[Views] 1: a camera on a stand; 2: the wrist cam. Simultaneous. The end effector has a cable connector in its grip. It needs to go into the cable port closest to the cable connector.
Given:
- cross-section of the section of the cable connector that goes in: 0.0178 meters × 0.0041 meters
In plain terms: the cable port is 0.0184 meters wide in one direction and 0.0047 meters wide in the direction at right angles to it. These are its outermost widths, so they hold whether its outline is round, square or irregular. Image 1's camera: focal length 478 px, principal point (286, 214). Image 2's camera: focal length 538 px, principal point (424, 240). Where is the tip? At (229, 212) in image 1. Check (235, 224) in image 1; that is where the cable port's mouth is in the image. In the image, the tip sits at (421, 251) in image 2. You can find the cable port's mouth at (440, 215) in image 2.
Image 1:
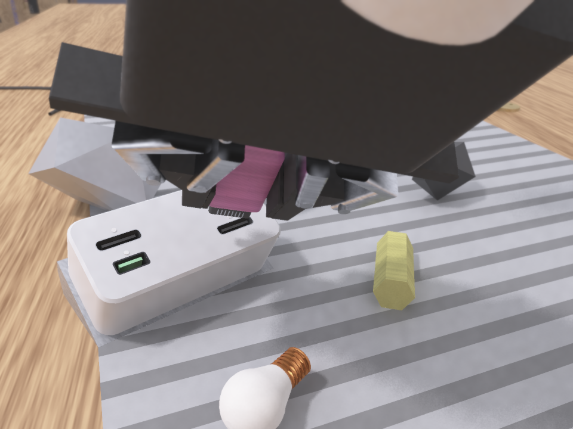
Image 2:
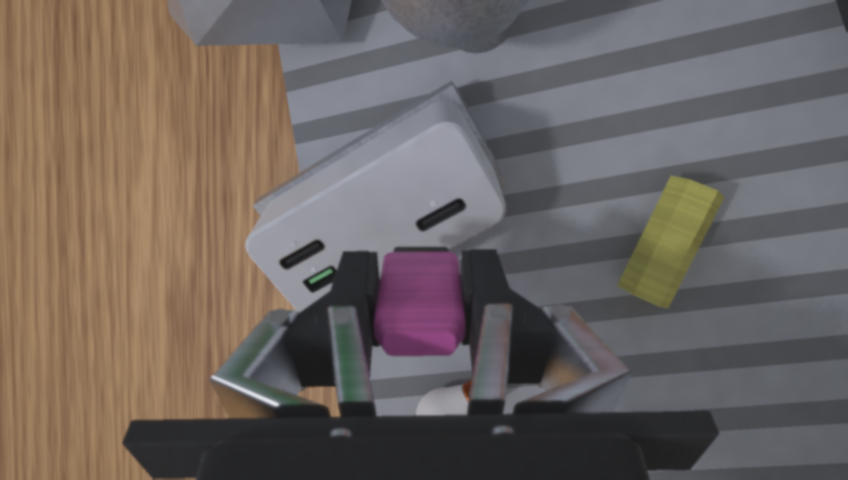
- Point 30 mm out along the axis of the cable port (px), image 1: (252, 183)
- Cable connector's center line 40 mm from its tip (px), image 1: (253, 148)
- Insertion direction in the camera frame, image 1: [-0.32, 0.59, 0.74]
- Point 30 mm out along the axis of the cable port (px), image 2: (443, 257)
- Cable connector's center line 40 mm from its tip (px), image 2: (419, 328)
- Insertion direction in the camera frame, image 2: [0.00, -0.46, 0.89]
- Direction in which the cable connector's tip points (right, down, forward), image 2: [0.00, -0.47, 0.88]
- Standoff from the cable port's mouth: 15.7 mm
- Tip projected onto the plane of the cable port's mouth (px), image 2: (421, 230)
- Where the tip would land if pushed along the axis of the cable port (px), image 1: (221, 233)
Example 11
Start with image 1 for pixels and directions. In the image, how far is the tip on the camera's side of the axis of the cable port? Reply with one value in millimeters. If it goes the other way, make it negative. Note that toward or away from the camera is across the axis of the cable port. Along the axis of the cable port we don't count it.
7.5
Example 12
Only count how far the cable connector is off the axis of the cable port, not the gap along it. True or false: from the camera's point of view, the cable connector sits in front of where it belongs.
True
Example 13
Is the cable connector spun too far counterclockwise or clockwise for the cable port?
Clockwise
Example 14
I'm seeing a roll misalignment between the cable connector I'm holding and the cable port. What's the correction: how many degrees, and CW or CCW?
30.5° CCW
